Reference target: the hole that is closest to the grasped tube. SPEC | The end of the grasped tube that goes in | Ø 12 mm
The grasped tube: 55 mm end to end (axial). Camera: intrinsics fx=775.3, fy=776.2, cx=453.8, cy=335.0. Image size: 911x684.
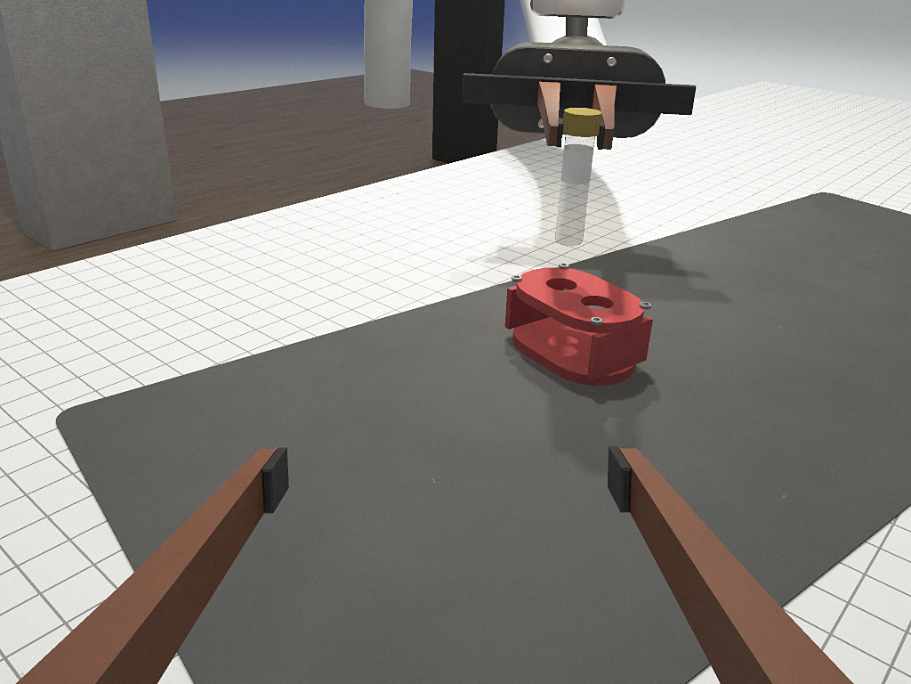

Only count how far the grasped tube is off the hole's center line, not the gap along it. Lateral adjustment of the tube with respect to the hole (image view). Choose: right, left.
Left
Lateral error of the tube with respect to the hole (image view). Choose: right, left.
Right
